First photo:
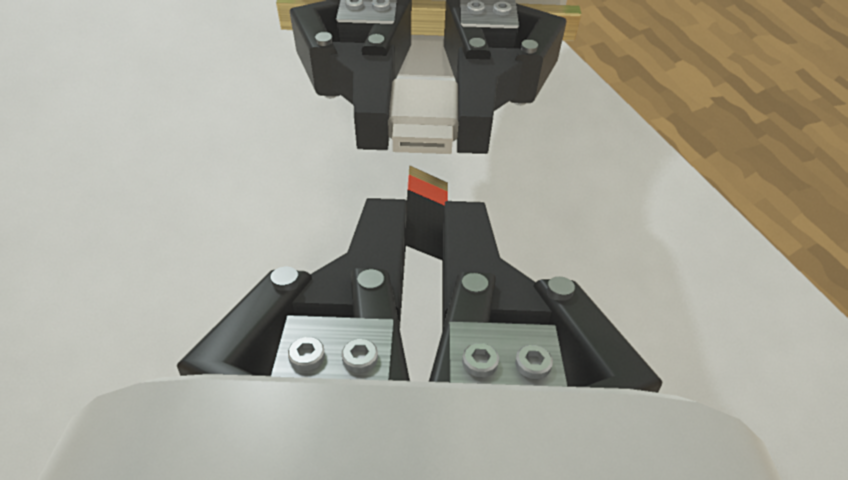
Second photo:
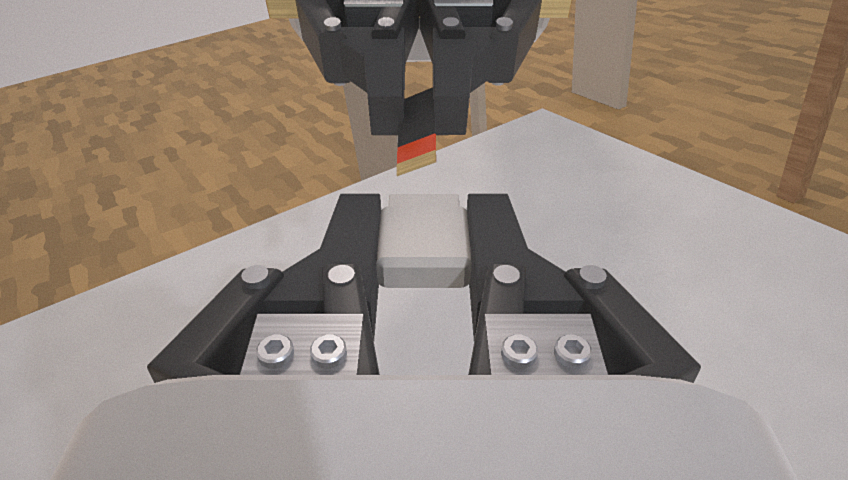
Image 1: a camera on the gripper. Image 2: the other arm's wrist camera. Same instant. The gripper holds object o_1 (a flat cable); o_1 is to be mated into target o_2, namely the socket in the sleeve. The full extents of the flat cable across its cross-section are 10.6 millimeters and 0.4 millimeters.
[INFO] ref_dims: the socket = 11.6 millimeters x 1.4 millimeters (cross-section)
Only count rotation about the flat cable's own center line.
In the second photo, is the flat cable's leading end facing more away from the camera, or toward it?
Toward
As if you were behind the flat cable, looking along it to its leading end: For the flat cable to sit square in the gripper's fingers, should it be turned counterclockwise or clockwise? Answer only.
Counterclockwise
